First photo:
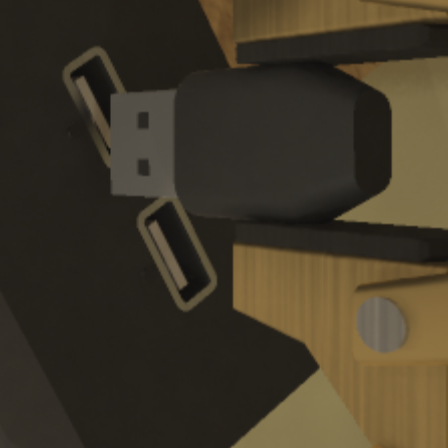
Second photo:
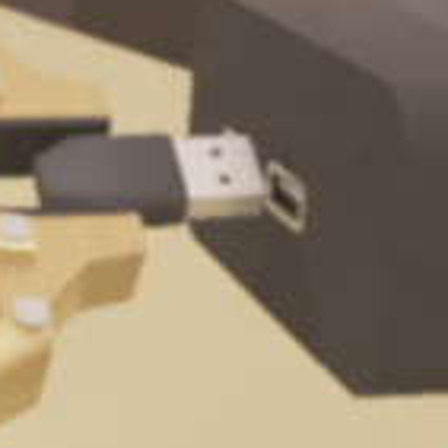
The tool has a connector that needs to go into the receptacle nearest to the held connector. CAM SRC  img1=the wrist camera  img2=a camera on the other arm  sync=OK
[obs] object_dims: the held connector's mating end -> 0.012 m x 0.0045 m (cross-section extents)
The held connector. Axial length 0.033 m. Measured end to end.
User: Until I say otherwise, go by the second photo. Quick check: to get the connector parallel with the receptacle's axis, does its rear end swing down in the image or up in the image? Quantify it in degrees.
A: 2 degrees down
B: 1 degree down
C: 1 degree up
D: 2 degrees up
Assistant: D

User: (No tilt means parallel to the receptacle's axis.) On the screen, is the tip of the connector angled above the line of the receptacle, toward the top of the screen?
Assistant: Yes

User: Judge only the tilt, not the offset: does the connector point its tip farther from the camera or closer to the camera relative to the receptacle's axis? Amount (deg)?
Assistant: Closer, 1 degree

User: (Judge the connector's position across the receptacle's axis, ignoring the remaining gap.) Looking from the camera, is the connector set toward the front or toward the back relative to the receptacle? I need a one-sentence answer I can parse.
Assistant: It is set toward the back.

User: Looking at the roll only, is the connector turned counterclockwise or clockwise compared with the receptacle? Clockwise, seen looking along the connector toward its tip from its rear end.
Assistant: Clockwise

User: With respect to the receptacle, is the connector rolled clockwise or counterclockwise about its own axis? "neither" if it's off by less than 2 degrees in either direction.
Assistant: Clockwise

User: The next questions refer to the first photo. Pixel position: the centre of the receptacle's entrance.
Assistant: x=105, y=108

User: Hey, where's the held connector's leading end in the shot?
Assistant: x=124, y=144

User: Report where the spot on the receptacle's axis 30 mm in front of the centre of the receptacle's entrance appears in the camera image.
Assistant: x=307, y=97

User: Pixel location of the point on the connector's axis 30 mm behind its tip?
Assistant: x=347, y=142

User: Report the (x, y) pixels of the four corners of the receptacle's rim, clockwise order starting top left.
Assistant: x=68, y=74, x=98, y=53, x=142, y=141, x=113, y=162

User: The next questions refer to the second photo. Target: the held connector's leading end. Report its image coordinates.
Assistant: x=254, y=174

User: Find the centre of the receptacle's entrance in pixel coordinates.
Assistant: x=285, y=196

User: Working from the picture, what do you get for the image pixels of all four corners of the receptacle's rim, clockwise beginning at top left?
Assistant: x=271, y=168, x=302, y=191, x=298, y=225, x=268, y=200

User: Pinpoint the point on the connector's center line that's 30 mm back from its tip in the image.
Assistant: x=56, y=185

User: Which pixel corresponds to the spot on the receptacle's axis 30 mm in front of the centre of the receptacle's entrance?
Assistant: x=87, y=202

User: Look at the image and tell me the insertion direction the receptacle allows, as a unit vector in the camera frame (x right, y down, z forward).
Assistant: [0.99, -0.04, 0.13]

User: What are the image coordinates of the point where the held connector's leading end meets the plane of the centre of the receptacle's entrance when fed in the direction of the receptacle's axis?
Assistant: x=277, y=173

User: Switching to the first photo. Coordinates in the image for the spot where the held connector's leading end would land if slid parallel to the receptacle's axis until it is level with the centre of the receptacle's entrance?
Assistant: x=104, y=144
